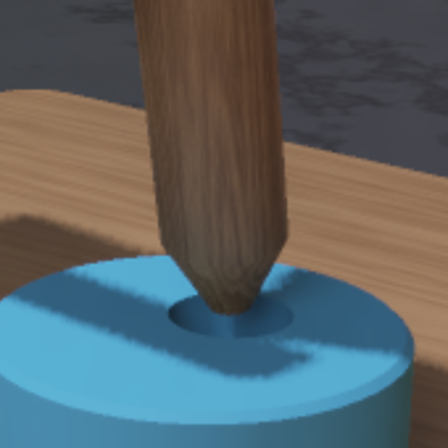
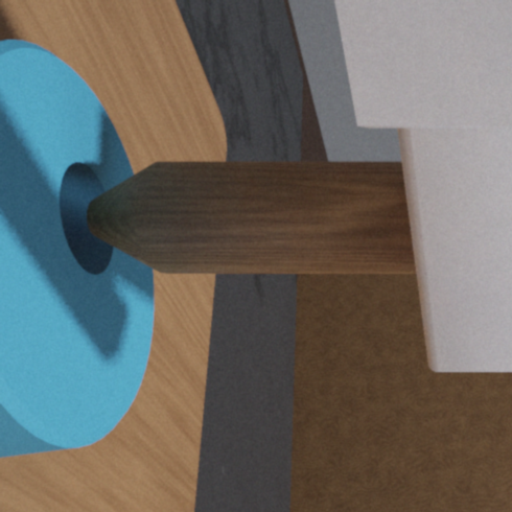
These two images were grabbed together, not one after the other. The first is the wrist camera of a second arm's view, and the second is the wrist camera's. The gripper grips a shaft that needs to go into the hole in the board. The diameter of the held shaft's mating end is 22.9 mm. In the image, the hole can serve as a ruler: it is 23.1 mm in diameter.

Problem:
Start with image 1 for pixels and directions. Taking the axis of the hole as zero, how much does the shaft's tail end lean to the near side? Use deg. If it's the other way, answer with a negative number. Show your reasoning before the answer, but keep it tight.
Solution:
If it were straight, the shaft would be seen about 69° from end-on
It's seen about 63° from end-on
Its tail end leans 69 - 63 = 6° to the near side, so its tip points to the far side
Answer: 6

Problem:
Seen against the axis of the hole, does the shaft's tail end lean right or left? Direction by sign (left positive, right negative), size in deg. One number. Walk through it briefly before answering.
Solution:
Tip at (230, 305)
50 mm back along its center line: (206, 32)
If it were straight, that would be at (233, 23)
The difference has a component of 26.4 px left
At about 6.04 px/mm, that's 26.4 / 6.04 = 4.4 mm
Its tail end leans asin(4.4 / 50) = 5° that way, so its tip points right
Answer: 5

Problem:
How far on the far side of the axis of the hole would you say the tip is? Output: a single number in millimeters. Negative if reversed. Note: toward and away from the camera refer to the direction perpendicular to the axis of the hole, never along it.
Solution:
0.0
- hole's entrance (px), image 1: (231, 314)
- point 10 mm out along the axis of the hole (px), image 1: (231, 261)
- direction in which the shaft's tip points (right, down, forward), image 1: [0.01, 0.78, 0.62]
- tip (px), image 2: (97, 217)
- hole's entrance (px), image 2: (88, 218)
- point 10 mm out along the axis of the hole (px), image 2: (139, 213)
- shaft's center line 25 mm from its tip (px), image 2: (219, 217)
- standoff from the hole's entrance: 1.7 mm
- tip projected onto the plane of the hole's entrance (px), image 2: (88, 218)
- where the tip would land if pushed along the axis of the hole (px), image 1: (230, 314)
